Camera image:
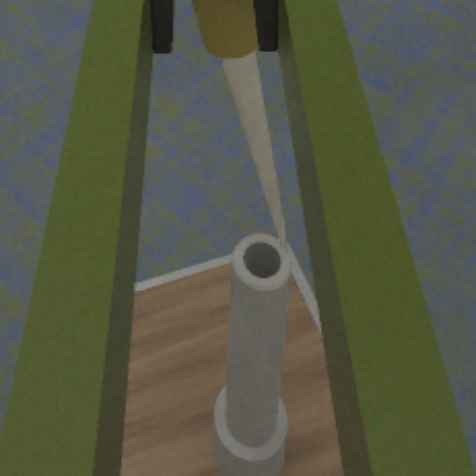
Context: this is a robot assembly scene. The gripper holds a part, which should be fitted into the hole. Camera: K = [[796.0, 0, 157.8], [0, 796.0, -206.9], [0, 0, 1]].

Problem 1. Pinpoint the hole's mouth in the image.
(262,259)
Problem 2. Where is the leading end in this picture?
(284,245)
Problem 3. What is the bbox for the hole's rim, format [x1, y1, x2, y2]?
[243, 242, 281, 278]
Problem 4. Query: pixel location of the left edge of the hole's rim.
(243,256)
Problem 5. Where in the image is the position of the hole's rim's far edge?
(263,242)
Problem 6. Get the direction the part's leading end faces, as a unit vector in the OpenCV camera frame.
[0.22, 0.88, 0.42]
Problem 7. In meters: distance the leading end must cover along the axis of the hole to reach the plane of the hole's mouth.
0.0003 m
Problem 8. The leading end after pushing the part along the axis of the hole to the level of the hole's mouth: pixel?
(284,246)
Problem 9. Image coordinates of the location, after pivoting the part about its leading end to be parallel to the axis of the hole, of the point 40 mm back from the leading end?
(301,59)
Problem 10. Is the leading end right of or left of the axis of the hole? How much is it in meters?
Right, 0.0033 m
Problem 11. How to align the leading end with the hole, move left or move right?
Left
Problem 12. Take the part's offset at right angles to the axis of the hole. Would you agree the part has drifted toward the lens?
No
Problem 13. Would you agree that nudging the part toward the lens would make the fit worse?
No
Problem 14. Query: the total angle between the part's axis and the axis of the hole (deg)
12 deg
